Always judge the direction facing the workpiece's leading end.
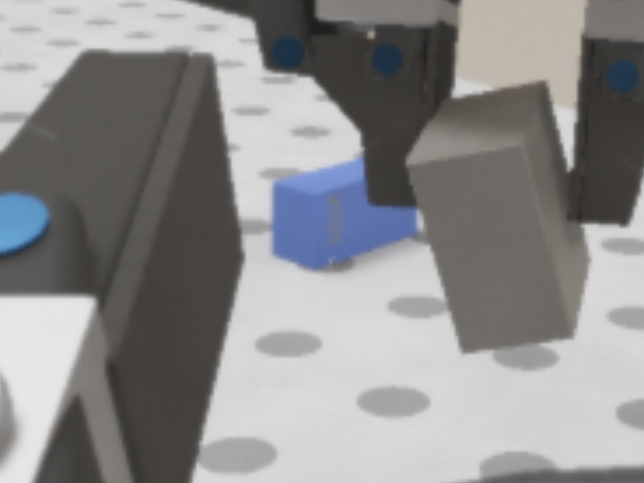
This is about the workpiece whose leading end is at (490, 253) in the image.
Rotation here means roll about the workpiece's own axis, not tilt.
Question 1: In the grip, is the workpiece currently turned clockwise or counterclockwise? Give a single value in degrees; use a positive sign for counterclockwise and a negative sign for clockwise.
15
